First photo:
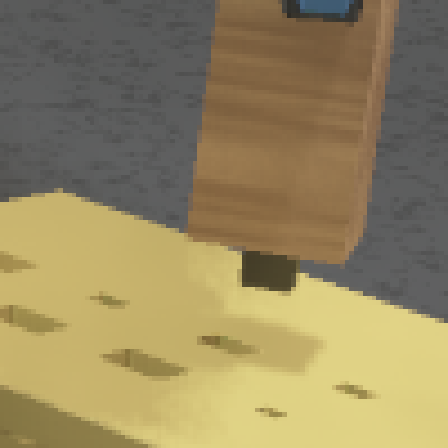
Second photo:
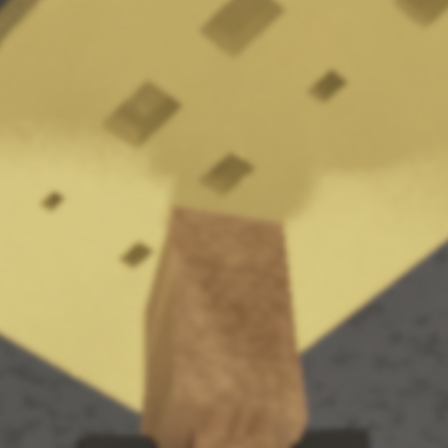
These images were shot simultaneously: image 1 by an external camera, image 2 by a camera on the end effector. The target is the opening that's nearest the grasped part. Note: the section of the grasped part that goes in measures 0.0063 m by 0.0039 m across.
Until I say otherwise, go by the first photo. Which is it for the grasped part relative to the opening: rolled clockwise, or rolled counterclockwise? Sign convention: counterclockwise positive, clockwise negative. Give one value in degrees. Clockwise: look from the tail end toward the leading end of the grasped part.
29

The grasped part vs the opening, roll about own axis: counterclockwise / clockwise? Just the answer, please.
Counterclockwise

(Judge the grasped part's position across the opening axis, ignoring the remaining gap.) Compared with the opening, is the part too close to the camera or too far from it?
Too close

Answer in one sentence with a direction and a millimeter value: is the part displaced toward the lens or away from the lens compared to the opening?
It is displaced 2.1 mm toward the lens.
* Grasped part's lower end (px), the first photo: (267, 285)
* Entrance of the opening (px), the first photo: (227, 344)
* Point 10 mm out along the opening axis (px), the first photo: (238, 266)
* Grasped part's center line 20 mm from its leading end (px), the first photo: (290, 124)
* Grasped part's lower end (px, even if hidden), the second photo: (210, 237)
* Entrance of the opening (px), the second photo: (226, 175)
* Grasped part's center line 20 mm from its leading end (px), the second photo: (215, 347)
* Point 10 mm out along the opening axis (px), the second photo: (229, 223)
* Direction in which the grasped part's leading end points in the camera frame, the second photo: [-0.07, -0.61, 0.79]
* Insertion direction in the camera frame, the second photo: [-0.07, -0.61, 0.79]
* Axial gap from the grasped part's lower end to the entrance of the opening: 8.7 mm
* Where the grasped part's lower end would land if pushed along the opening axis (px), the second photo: (209, 195)
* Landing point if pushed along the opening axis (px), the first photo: (257, 353)

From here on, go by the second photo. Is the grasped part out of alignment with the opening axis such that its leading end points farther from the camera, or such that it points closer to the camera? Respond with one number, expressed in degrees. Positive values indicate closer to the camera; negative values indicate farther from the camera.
0
